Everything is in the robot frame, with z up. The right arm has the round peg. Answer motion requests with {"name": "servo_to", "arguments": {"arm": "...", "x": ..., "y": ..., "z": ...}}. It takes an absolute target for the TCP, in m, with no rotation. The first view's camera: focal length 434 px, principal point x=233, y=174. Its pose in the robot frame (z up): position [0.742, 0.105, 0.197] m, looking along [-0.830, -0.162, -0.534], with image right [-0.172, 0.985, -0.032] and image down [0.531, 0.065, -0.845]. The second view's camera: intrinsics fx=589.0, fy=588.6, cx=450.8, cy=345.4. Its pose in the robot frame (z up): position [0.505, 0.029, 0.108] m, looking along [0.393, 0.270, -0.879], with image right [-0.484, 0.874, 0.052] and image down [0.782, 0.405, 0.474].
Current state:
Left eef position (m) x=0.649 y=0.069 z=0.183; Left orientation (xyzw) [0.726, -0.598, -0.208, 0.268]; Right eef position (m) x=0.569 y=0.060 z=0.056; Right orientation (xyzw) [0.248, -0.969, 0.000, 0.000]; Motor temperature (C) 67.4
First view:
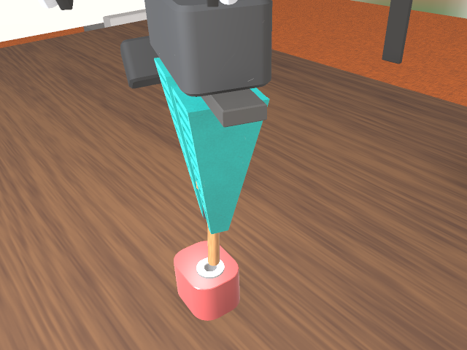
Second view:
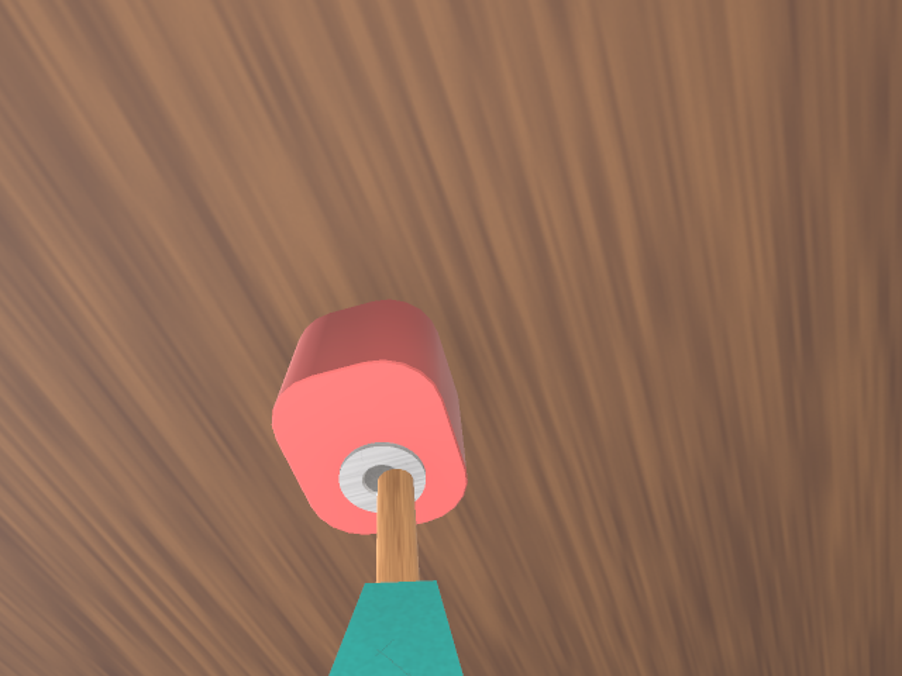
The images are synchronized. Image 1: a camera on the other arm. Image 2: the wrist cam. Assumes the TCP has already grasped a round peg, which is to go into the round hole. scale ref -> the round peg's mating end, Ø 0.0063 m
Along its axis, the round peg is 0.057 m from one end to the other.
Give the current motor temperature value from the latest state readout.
67.4 C
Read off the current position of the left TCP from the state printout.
x=0.649 y=0.069 z=0.183
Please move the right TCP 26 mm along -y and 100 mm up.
{"name": "servo_to", "arguments": {"arm": "right", "x": 0.569, "y": 0.034, "z": 0.156}}
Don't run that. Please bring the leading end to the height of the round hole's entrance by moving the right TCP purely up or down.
{"name": "servo_to", "arguments": {"arm": "right", "x": 0.569, "y": 0.060, "z": 0.054}}
